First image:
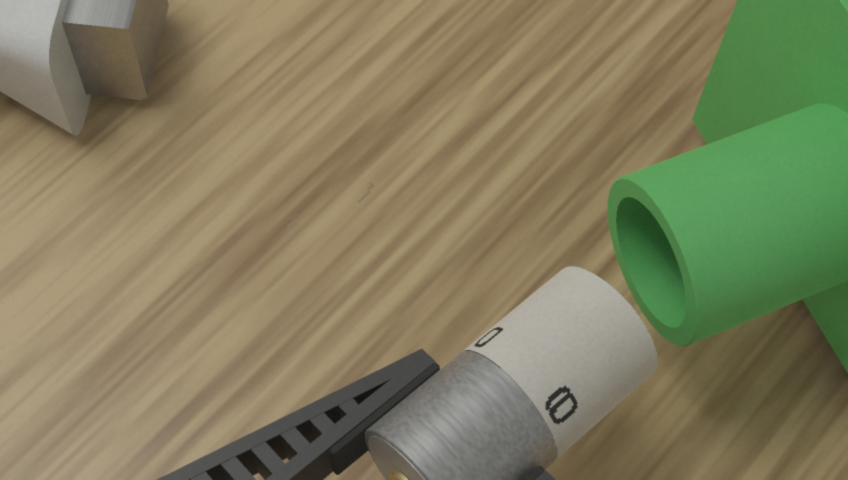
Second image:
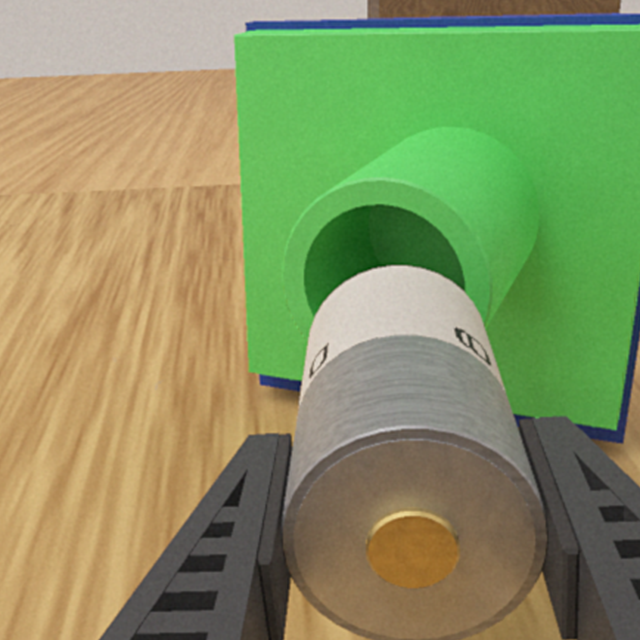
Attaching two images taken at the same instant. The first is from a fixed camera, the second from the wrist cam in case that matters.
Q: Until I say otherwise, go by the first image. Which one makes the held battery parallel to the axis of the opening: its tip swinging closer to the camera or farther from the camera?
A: Closer

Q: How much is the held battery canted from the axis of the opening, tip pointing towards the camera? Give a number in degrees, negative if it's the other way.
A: -7.1

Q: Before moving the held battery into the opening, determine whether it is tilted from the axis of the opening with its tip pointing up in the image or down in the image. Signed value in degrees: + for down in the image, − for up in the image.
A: -17.0

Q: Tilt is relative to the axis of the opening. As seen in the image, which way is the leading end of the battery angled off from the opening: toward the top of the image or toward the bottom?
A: top

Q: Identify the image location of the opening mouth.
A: (649, 262)

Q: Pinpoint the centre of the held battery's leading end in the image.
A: (607, 320)

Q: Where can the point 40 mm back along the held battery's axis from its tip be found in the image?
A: (452, 453)

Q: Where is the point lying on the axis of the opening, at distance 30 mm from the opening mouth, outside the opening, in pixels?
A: (506, 318)

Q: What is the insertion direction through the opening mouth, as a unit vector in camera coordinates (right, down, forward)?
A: [0.92, -0.34, 0.21]

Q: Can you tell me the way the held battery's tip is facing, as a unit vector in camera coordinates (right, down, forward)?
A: [0.74, -0.57, 0.34]

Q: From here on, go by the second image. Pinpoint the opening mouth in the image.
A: (381, 286)

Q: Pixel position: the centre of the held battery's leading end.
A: (395, 349)

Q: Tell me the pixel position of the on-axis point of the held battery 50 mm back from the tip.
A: (412, 544)

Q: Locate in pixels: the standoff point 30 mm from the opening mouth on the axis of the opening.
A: (312, 359)

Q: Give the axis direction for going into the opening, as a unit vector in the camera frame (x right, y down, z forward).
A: [0.44, -0.41, 0.80]

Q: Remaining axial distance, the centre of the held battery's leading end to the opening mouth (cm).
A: 1.10 cm

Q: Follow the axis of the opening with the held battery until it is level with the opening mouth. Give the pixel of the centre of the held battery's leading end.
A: (416, 323)

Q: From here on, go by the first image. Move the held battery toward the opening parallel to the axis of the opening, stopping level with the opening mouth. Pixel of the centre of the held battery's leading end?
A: (658, 300)
